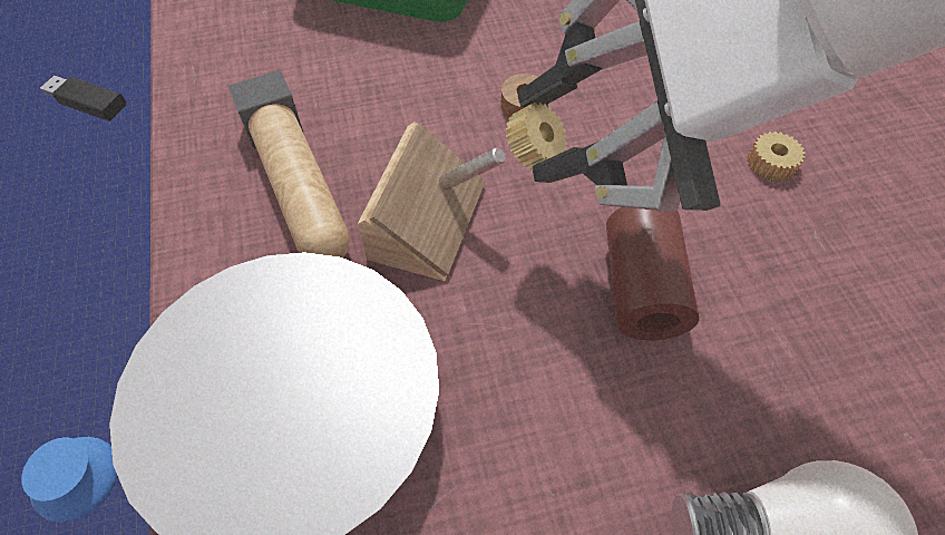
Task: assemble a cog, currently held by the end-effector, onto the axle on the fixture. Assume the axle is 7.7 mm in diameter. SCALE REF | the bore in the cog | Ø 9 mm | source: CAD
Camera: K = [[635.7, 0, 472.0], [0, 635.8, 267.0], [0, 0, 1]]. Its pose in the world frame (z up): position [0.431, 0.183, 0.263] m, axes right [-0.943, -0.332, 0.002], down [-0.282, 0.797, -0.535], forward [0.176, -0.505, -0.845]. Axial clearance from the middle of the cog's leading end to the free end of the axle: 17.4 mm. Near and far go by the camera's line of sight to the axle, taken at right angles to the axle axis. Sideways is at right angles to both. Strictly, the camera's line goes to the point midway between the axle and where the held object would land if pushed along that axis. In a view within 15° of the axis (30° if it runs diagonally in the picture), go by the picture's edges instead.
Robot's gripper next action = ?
It's lined up and straight, so slide it straight on.
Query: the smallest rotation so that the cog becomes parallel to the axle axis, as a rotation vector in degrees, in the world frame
[0, 0, 0]
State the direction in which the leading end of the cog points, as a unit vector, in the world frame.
[0.69, 0.02, -0.73]
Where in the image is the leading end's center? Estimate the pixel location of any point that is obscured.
(527, 141)
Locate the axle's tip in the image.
(500, 155)
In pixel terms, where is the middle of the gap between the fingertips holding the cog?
(534, 137)
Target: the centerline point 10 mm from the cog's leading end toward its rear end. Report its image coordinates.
(544, 132)
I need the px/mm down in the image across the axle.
2.2
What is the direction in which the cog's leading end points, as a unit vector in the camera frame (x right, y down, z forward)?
[-0.65, 0.21, 0.73]
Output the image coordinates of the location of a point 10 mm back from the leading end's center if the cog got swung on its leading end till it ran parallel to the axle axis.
(544, 132)
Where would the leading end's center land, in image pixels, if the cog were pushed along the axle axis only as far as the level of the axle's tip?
(500, 155)
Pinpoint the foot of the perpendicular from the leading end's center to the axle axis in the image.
(527, 141)
